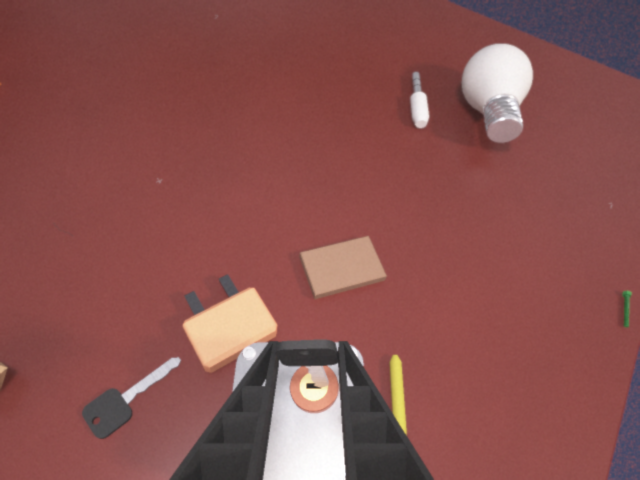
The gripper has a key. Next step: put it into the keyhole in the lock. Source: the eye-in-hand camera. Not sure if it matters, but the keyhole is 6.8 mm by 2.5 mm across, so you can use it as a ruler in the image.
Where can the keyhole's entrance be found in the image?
(313, 386)

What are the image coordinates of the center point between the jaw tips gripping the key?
(308, 352)

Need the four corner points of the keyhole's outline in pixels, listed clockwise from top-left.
(306, 383), (321, 383), (321, 389), (305, 388)

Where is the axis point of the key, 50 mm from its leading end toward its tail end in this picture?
(305, 348)

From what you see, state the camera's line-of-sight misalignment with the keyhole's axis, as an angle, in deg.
16.5 degrees

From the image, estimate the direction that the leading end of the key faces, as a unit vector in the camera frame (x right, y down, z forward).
[0.11, 0.51, 0.85]

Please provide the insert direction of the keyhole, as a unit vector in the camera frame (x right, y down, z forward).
[0.09, 0.54, 0.84]

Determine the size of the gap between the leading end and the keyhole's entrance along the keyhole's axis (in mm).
7 mm

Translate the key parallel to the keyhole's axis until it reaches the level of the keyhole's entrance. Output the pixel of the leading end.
(323, 389)

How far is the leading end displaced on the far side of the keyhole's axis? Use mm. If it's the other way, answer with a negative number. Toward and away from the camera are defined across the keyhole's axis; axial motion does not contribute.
-3

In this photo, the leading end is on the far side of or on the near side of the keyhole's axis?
Near side

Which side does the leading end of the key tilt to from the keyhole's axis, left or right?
Right

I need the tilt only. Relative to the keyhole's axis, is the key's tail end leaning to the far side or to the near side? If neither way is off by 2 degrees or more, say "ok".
ok

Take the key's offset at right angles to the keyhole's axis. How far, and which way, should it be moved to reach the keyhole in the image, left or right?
3 mm left

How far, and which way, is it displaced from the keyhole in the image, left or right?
3 mm right
